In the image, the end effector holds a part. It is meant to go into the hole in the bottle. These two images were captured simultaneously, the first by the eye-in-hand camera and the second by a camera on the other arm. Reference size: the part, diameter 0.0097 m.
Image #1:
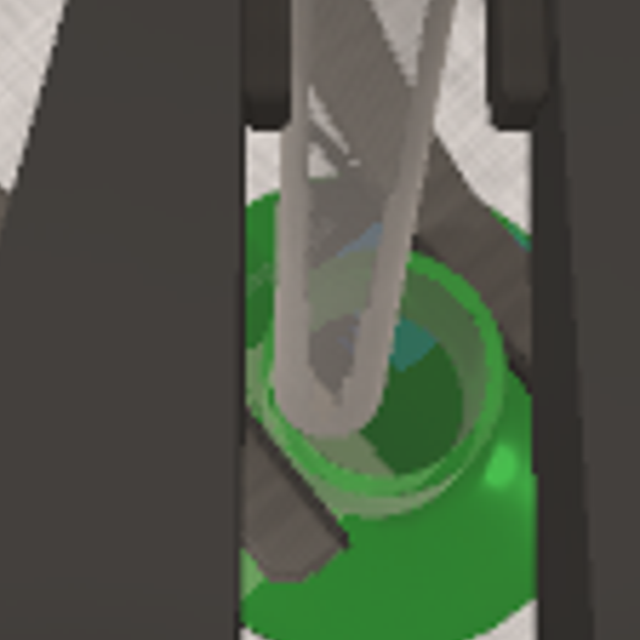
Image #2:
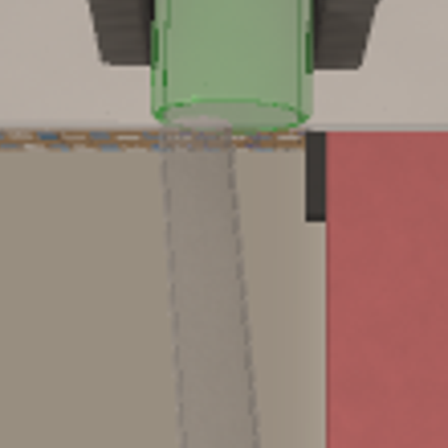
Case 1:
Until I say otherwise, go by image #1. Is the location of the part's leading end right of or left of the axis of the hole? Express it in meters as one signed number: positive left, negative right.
0.005

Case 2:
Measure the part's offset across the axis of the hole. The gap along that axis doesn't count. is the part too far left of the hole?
yes

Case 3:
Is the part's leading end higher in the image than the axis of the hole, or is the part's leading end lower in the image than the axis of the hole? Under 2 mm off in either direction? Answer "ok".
ok

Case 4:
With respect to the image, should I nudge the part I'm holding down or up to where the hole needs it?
up

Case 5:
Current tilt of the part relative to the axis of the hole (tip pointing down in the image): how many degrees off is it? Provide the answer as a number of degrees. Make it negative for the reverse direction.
9.2

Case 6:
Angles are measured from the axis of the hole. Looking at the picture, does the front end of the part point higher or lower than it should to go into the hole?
lower

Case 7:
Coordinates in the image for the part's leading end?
(327, 383)

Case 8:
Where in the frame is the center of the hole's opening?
(383, 369)

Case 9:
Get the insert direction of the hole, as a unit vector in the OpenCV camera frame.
[0.00, 0.31, 0.95]

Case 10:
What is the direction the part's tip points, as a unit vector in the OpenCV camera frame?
[-0.01, 0.46, 0.89]

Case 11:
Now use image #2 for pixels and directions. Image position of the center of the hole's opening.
(230, 117)

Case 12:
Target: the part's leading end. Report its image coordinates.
(194, 128)

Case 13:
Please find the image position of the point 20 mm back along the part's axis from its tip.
(206, 280)

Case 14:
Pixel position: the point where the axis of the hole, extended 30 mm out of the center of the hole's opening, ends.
(226, 349)

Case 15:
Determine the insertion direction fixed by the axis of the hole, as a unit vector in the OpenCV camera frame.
[0.01, -0.97, 0.26]

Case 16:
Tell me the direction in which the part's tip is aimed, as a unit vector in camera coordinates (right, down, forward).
[-0.11, -0.93, 0.36]

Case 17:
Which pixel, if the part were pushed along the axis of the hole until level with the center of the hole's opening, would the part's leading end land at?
(195, 113)

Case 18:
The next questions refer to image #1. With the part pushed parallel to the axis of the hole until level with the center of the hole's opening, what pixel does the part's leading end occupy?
(327, 385)

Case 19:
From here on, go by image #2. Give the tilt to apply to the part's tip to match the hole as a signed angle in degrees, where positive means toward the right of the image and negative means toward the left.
+6.1°

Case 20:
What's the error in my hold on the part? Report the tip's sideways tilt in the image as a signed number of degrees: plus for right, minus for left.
-6.1°
